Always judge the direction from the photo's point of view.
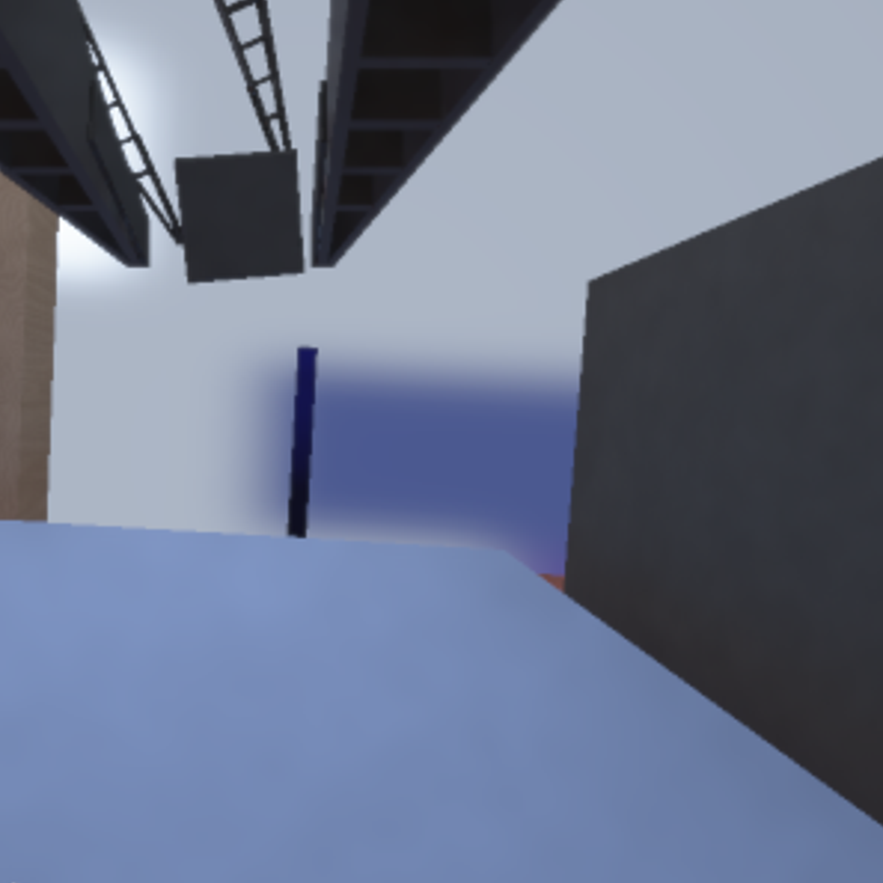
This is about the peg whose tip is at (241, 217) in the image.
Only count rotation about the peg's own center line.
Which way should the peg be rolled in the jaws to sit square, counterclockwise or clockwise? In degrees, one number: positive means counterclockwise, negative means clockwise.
18
